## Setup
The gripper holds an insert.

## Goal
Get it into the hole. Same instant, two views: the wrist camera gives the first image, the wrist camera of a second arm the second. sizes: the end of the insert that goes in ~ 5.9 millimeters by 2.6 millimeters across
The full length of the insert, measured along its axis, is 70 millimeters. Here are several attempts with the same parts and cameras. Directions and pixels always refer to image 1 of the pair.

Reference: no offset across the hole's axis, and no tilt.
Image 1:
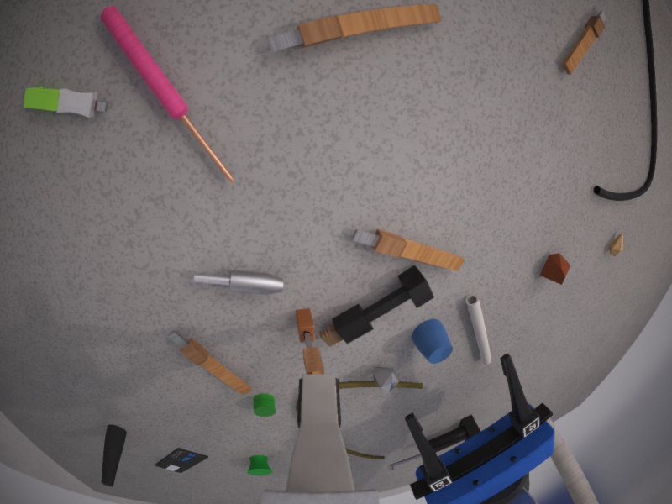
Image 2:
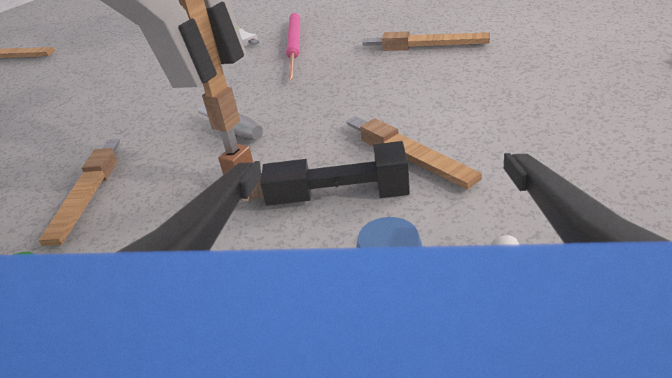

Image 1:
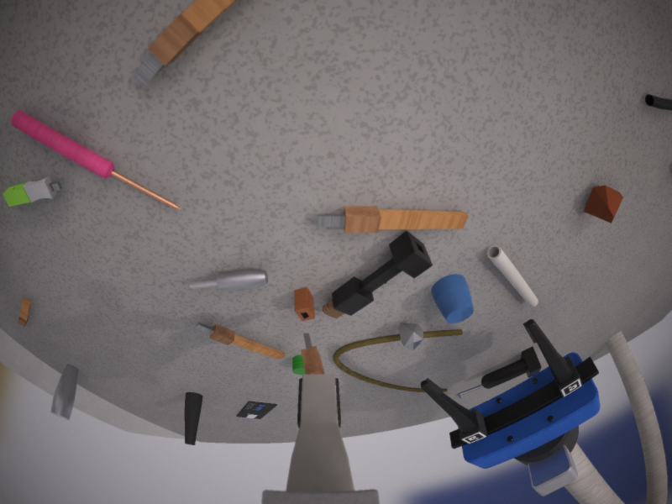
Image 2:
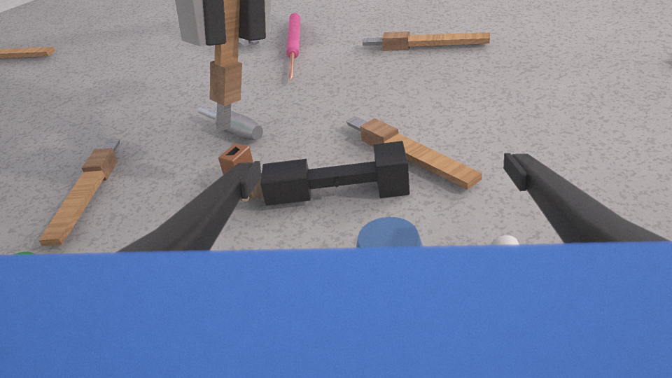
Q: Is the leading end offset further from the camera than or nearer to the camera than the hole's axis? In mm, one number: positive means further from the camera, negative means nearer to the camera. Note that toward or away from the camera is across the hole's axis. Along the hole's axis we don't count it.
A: 1

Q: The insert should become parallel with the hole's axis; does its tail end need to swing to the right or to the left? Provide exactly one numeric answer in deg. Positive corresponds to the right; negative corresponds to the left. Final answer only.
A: -6

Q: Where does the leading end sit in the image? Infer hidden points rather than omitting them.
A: [307, 335]

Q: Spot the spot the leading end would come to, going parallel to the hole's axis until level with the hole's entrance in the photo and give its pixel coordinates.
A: [306, 316]

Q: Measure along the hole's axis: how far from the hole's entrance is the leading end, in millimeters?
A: 12 mm

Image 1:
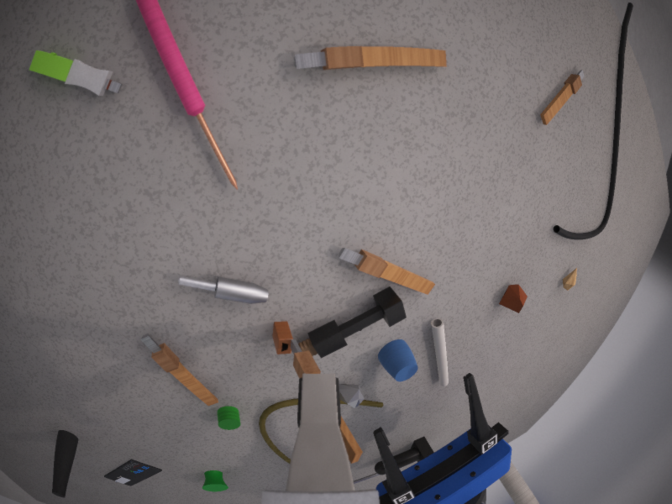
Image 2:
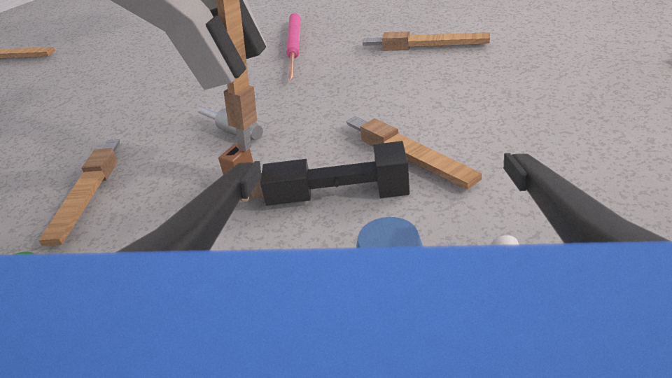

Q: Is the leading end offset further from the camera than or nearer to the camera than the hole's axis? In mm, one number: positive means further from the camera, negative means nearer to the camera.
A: -2

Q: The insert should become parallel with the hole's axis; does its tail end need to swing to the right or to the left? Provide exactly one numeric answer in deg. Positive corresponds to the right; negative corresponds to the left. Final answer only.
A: -7

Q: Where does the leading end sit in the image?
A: [293, 342]

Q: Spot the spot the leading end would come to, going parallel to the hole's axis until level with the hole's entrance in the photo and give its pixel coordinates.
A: [292, 342]

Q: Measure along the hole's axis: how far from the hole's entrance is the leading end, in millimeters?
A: 0 mm

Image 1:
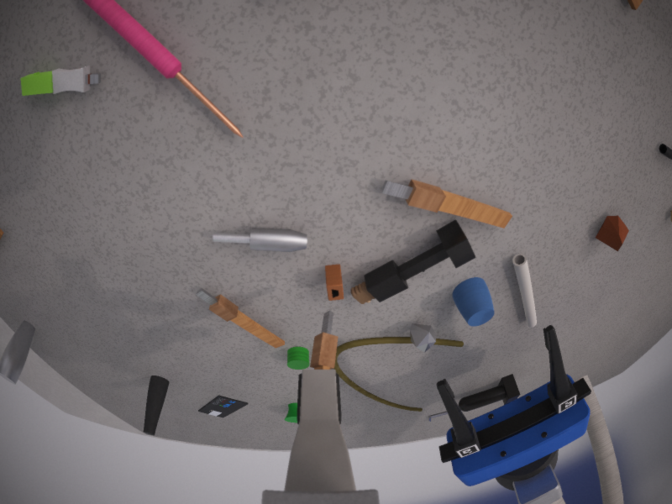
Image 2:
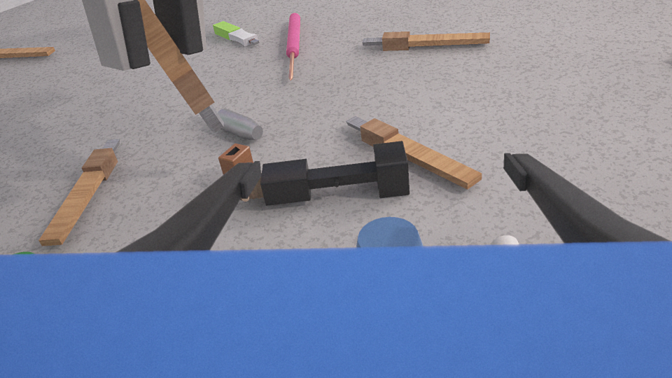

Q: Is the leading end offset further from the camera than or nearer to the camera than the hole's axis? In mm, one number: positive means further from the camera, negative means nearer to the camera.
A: 1

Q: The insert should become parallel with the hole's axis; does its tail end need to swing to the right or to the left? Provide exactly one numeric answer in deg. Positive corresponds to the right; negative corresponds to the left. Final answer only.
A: 11

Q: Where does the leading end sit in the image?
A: [329, 312]

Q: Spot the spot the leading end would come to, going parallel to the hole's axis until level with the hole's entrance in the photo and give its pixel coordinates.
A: [328, 295]

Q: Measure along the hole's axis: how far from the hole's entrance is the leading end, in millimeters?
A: 11 mm

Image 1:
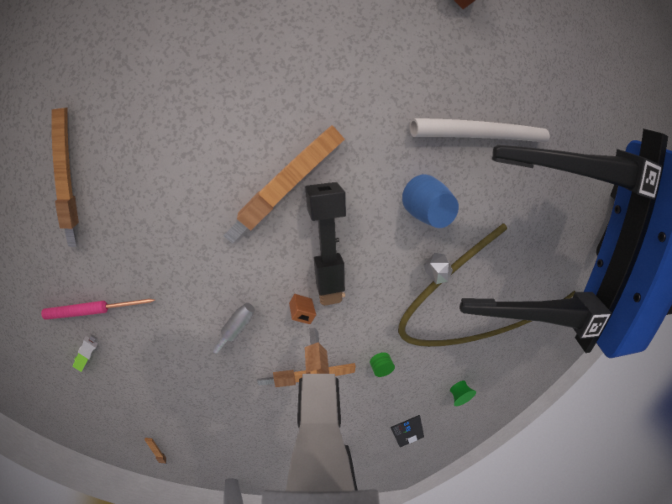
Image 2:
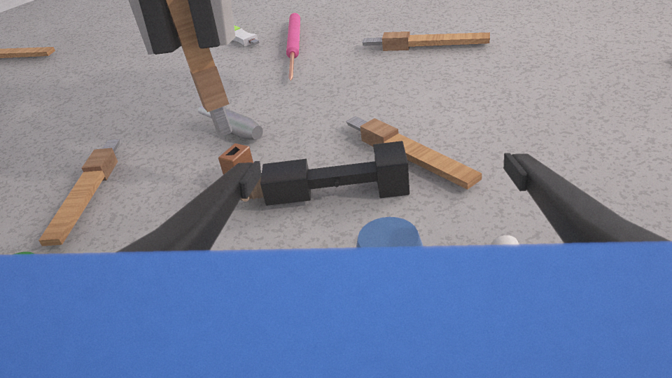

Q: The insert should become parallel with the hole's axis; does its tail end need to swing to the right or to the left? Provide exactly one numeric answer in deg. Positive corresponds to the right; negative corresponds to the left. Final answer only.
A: 8

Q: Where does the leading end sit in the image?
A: [314, 330]

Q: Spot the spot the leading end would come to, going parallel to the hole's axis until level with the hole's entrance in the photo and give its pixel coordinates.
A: [310, 316]

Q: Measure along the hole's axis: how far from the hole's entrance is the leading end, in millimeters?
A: 11 mm

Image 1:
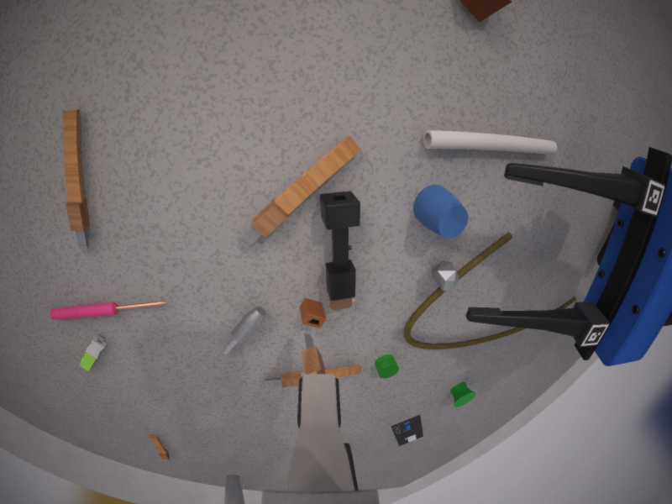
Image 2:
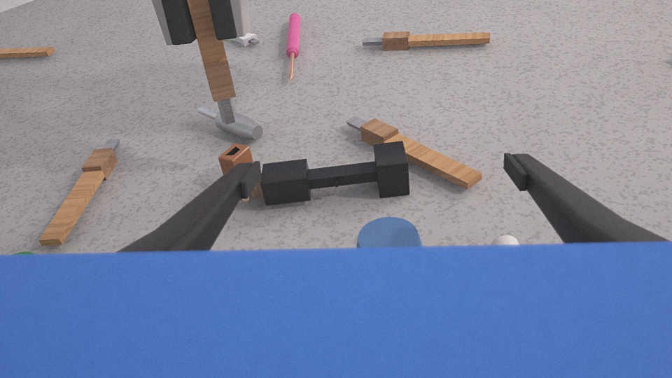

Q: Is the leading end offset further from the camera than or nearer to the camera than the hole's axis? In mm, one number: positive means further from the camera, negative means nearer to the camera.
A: -1

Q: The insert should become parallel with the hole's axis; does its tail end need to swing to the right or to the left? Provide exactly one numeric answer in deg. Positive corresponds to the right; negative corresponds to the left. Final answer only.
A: 1

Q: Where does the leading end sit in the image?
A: [308, 336]

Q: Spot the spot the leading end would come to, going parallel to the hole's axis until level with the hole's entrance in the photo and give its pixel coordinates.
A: [305, 322]

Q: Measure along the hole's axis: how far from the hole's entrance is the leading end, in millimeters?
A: 11 mm
